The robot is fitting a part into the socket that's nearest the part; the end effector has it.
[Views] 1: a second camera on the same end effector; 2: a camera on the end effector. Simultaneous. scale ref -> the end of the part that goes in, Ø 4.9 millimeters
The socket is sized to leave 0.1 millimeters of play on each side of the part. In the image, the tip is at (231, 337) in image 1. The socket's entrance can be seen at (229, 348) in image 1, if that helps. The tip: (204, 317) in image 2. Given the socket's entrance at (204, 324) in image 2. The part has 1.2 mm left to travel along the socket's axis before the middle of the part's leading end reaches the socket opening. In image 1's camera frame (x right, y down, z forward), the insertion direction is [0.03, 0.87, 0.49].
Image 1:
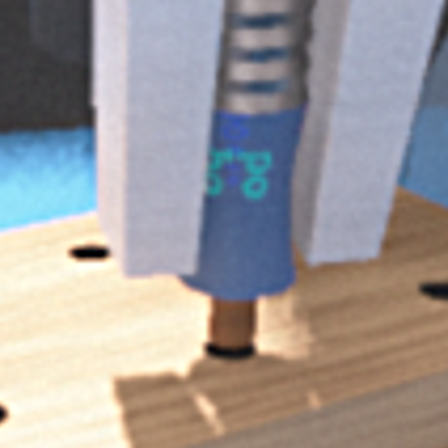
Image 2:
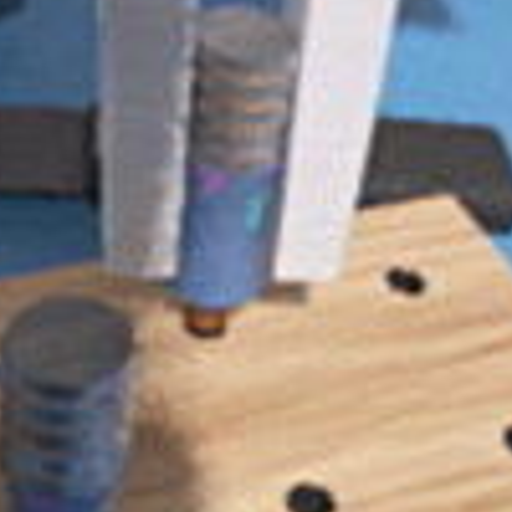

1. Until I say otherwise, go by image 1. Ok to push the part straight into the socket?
Yes. It's lined up and straight, so guide it straight in.
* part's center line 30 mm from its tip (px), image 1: (249, 35)
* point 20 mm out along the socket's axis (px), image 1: (242, 155)
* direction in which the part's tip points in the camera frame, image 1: [0.03, 0.87, 0.49]
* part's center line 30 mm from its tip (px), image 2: (238, 98)
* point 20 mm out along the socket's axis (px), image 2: (225, 186)
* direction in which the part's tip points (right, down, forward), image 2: [-0.01, 0.68, 0.73]
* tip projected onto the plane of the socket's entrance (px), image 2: (203, 324)
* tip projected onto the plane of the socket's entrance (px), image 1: (230, 347)
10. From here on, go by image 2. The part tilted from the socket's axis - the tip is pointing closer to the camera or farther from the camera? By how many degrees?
closer, 0.1 degrees
